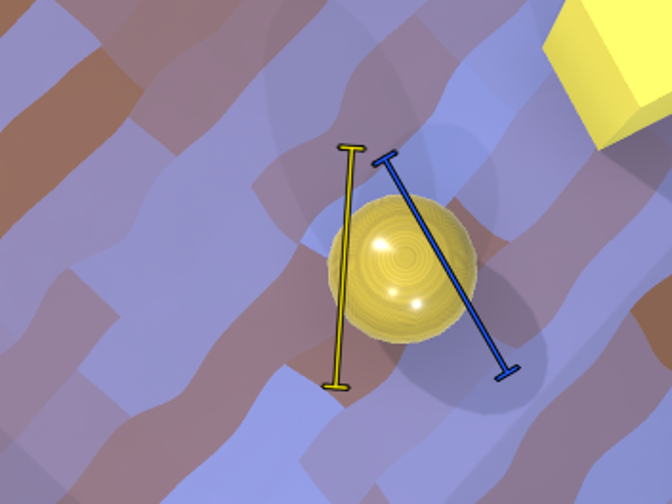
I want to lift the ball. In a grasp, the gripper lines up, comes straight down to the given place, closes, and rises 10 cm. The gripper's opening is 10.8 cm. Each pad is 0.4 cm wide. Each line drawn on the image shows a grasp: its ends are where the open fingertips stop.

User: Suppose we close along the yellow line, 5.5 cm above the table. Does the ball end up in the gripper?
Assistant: No
